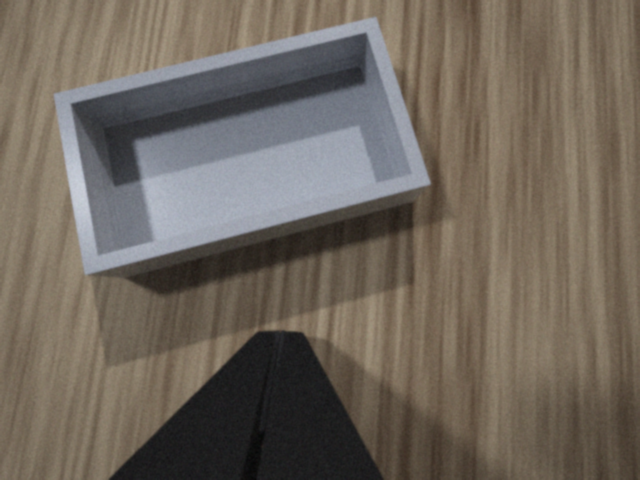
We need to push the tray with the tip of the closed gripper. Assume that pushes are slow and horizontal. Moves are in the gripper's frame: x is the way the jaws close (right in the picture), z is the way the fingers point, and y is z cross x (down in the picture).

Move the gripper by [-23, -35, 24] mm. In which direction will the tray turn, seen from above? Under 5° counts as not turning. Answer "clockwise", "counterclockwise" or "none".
clockwise

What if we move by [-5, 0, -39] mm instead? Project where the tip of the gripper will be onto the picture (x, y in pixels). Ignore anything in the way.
[232, 476]
